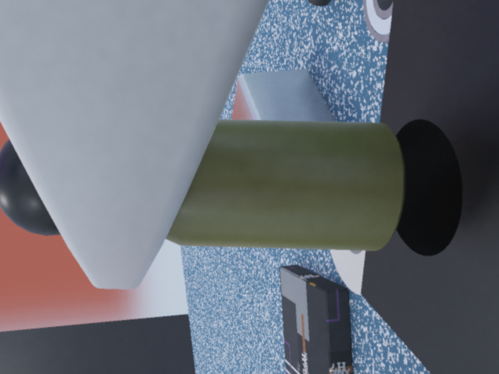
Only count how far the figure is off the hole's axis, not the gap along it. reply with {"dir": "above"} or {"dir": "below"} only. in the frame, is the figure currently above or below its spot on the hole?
{"dir": "above"}
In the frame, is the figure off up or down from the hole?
up
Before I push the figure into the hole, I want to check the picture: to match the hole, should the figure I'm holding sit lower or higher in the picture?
lower
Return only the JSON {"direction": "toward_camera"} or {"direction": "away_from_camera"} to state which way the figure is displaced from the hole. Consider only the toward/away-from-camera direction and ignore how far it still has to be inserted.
{"direction": "toward_camera"}
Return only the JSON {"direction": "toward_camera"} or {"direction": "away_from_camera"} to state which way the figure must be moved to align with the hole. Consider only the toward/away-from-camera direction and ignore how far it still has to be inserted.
{"direction": "away_from_camera"}
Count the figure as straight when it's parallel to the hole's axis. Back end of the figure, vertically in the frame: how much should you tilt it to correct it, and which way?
6°, down
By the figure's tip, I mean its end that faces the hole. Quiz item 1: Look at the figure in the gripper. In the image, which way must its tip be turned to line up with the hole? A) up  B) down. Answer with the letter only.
A
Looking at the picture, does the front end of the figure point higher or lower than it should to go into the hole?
lower
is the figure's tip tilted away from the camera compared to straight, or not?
no
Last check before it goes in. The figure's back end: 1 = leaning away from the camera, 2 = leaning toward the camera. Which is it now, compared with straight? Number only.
1
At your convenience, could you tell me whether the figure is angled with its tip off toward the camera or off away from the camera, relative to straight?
Toward
